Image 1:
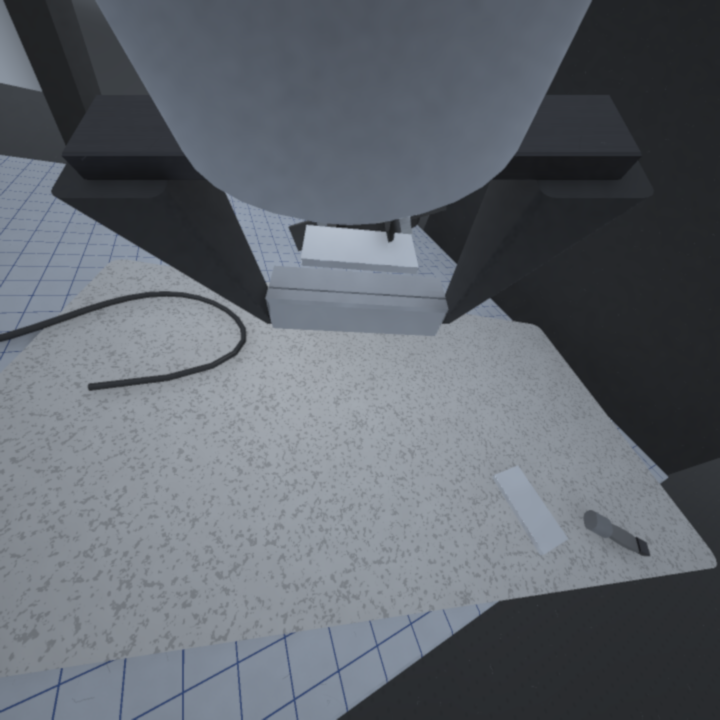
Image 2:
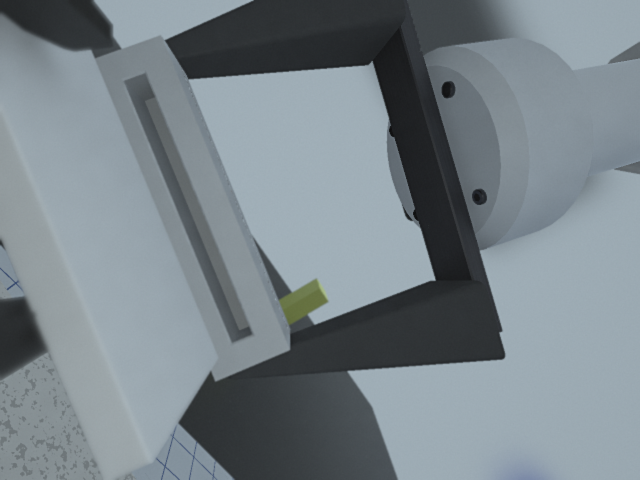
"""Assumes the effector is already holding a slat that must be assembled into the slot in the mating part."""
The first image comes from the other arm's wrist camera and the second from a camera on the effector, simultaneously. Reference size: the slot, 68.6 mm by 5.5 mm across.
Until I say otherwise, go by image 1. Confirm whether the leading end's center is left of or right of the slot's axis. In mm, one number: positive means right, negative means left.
1.9
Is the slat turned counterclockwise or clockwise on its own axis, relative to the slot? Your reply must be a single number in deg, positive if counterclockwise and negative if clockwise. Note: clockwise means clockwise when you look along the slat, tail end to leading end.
0
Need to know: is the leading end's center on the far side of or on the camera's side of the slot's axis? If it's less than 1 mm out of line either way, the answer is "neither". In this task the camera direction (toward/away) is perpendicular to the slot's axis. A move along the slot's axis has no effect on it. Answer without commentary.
far side
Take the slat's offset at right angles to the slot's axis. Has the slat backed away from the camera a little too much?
Yes
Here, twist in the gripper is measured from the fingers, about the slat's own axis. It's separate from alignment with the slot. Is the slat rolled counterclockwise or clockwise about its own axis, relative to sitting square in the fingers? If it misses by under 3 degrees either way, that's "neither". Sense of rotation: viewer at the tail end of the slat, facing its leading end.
counterclockwise
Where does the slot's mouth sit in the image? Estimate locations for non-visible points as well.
(357, 287)
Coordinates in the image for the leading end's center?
(360, 266)
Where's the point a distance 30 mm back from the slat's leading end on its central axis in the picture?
(359, 237)
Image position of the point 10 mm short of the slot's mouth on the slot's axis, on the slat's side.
(357, 274)
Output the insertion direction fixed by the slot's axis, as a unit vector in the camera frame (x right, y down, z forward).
[0.03, 0.82, -0.58]
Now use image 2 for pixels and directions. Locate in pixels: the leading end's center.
(136, 194)
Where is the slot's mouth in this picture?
(188, 209)
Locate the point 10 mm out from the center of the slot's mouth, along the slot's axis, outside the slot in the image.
(176, 205)
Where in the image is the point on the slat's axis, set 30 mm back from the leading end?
(27, 161)
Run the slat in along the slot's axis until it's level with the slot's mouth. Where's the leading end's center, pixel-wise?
(172, 205)
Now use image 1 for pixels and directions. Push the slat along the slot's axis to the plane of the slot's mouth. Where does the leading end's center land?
(361, 292)
